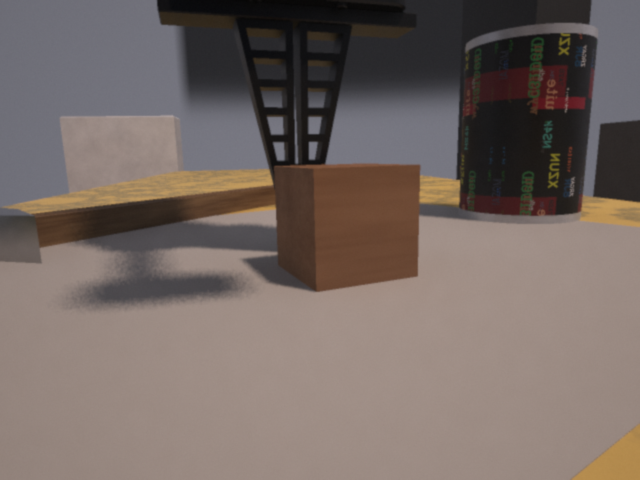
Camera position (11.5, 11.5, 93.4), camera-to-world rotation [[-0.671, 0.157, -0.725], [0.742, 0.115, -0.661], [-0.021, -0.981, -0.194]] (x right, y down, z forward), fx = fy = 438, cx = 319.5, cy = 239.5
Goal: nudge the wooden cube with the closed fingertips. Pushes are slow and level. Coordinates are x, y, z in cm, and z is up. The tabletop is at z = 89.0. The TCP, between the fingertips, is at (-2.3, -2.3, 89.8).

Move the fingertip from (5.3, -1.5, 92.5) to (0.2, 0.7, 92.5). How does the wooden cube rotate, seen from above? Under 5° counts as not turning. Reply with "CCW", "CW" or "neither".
neither
